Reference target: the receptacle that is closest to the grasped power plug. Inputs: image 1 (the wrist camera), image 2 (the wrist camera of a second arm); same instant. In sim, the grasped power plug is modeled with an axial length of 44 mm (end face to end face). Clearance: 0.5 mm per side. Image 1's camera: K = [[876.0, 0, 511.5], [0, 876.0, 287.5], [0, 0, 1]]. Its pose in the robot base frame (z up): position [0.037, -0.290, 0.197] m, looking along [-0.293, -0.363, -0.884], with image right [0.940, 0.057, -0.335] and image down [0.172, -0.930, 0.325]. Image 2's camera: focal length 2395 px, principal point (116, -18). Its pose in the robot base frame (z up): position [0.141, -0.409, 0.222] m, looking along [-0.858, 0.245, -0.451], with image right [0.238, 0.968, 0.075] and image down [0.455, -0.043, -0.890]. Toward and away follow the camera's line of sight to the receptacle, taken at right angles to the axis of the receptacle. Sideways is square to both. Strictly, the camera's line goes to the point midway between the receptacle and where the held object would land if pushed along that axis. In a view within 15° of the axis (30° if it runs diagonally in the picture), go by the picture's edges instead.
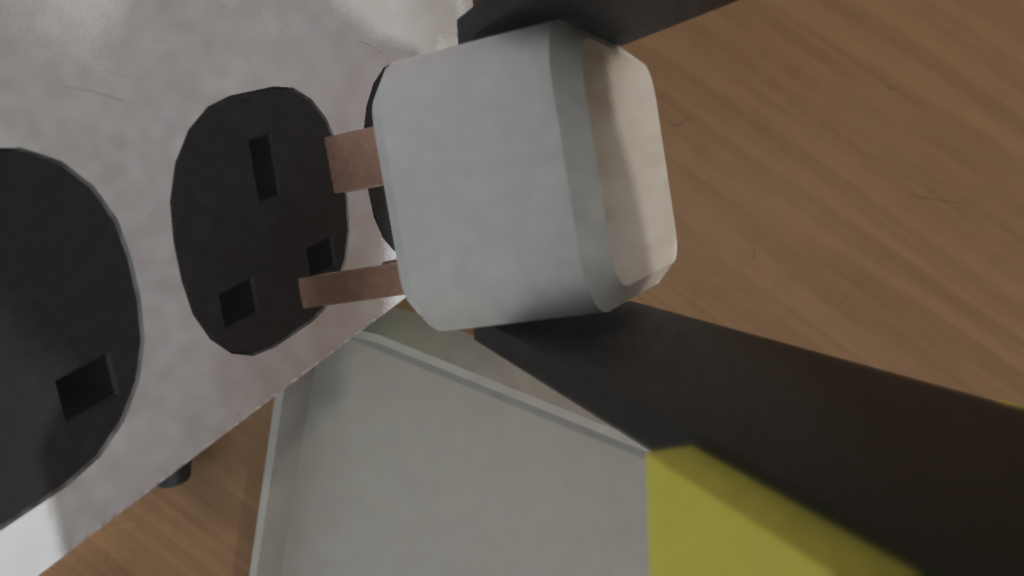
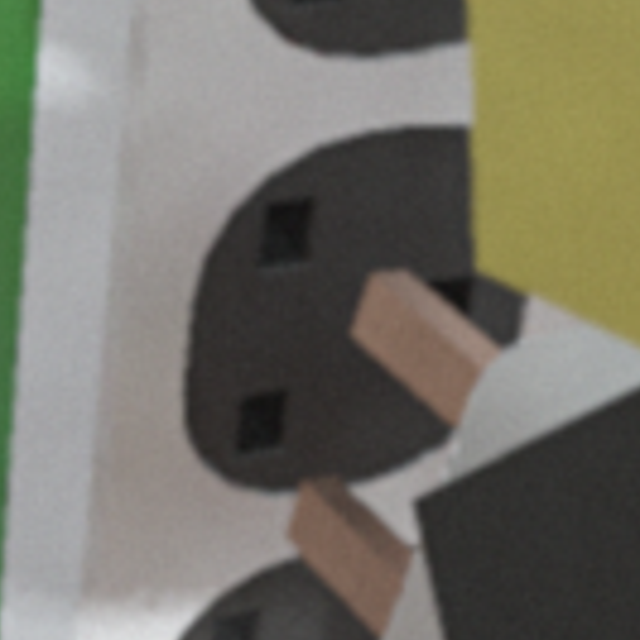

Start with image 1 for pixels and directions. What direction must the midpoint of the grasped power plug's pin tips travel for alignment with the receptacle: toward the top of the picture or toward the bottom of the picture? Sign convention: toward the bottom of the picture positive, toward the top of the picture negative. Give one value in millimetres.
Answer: +0.4

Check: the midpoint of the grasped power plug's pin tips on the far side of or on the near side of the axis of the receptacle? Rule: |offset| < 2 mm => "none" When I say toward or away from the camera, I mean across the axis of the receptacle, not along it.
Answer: none

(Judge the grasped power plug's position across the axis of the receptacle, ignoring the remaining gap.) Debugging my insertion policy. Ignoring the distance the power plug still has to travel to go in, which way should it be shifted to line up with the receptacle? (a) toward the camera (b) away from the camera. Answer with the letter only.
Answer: a

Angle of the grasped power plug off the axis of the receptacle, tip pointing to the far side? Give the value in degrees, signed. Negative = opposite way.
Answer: +2.2

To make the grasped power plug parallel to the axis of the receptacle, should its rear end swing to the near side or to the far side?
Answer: far side

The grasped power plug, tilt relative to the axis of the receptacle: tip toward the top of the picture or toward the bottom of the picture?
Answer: down

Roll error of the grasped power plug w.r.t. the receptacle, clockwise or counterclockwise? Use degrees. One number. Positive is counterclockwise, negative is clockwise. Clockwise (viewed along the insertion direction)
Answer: -11.6

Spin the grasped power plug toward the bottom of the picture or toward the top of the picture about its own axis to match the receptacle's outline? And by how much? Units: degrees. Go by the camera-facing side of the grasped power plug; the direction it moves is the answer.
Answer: down, 11.6 degrees
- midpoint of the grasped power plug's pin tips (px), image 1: (343, 217)
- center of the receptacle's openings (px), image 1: (273, 218)
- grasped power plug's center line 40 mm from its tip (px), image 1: (605, 169)
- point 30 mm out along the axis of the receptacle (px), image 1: (458, 221)
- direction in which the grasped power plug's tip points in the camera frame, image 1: [-0.92, 0.12, 0.38]
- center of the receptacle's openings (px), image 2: (364, 316)
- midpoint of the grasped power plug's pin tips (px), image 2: (418, 393)
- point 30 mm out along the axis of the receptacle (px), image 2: (521, 509)
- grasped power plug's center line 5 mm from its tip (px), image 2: (452, 423)
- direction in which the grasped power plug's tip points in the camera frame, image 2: [-0.52, -0.43, 0.74]
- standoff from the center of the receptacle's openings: 11.3 mm
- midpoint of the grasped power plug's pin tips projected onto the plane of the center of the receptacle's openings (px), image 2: (363, 325)
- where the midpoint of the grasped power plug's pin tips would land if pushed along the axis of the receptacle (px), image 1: (277, 215)

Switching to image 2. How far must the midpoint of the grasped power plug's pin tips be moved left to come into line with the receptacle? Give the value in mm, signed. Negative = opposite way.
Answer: -0.6
